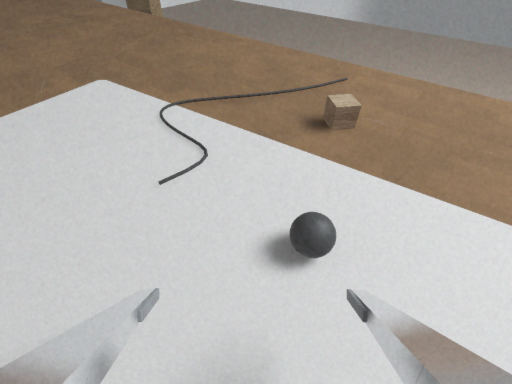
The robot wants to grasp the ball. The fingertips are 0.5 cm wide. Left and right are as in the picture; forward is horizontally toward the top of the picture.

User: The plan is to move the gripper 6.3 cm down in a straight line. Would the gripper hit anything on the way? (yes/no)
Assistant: yes
